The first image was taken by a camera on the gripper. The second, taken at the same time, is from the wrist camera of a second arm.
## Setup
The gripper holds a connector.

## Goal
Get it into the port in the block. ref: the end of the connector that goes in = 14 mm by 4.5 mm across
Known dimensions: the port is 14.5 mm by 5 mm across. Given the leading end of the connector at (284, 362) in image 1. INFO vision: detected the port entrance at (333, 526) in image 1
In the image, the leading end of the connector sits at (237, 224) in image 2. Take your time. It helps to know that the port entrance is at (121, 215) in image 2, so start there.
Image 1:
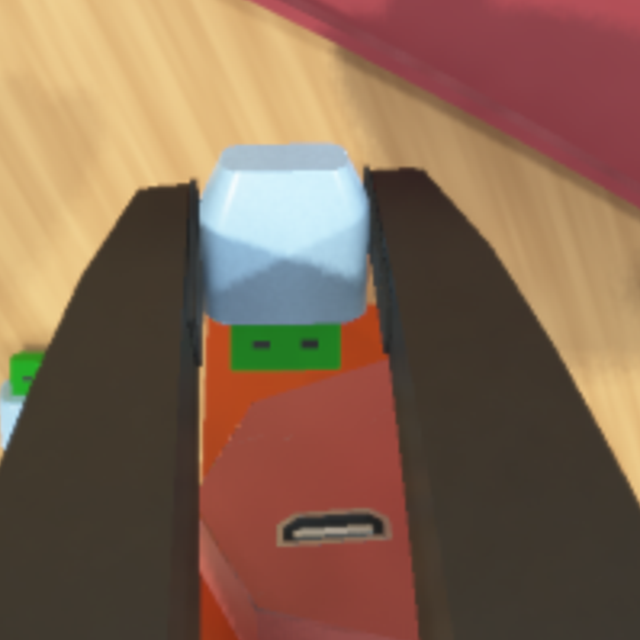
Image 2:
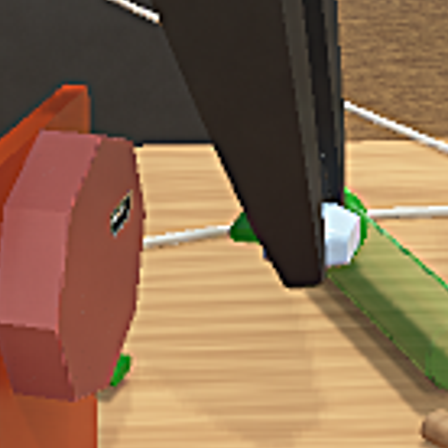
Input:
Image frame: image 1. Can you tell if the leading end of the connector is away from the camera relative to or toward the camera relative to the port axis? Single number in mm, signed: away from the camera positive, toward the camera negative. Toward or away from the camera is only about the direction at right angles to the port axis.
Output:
2
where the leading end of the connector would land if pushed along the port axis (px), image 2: (127, 212)
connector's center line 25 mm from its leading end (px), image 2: (337, 237)
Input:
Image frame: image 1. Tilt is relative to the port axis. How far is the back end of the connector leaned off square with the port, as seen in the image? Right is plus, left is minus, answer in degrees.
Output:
3.5°
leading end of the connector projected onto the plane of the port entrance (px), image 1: (295, 521)
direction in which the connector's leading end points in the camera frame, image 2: [-0.95, -0.10, 0.30]
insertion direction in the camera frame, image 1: [0.11, 0.85, 0.52]
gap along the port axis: 28 mm
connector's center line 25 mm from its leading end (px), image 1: (284, 188)
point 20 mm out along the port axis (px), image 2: (199, 223)
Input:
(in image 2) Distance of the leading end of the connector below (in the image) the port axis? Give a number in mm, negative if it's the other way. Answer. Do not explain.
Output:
-1
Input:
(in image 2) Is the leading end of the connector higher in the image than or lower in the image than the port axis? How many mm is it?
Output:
higher, 1 mm
